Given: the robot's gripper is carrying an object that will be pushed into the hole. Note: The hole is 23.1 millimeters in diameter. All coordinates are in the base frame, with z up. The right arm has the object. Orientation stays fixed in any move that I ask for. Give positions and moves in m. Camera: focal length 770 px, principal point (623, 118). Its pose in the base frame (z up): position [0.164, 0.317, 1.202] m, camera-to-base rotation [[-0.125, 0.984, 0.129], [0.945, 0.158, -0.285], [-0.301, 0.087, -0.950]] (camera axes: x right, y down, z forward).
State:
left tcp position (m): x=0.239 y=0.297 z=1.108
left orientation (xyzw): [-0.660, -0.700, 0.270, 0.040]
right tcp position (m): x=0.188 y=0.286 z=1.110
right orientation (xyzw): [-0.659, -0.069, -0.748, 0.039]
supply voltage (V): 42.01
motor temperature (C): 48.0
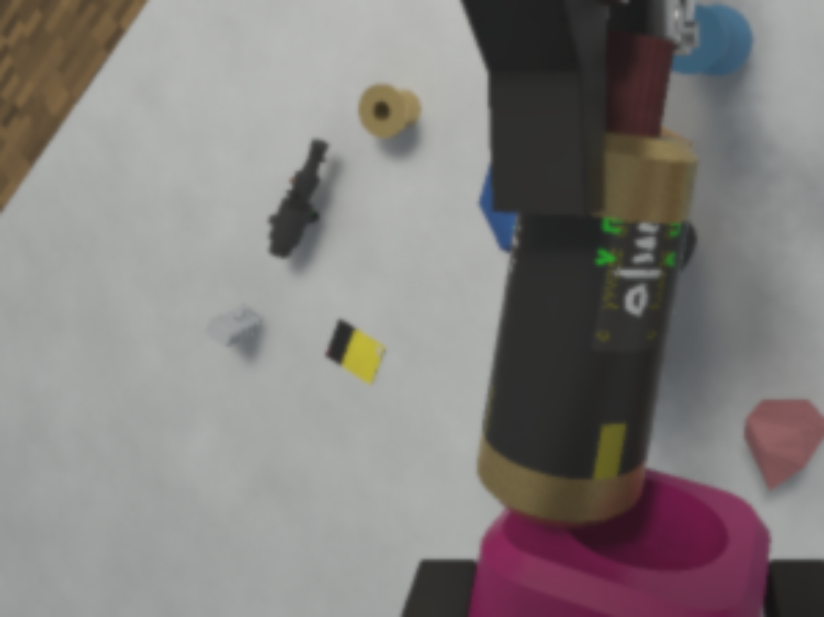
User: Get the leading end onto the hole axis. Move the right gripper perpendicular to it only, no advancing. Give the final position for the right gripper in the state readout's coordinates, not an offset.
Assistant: x=0.189 y=0.297 z=1.104
